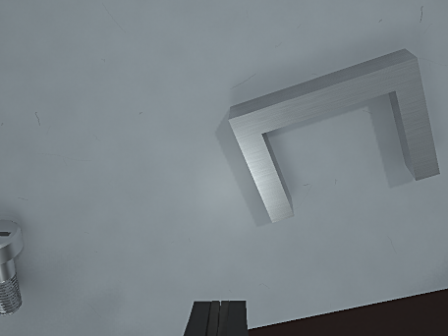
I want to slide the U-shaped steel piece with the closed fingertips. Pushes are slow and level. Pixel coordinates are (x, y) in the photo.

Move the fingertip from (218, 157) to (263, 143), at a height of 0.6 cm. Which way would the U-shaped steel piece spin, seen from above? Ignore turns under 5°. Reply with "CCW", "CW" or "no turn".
no turn

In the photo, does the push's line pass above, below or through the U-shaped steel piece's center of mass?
Through it

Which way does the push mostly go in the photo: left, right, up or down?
right
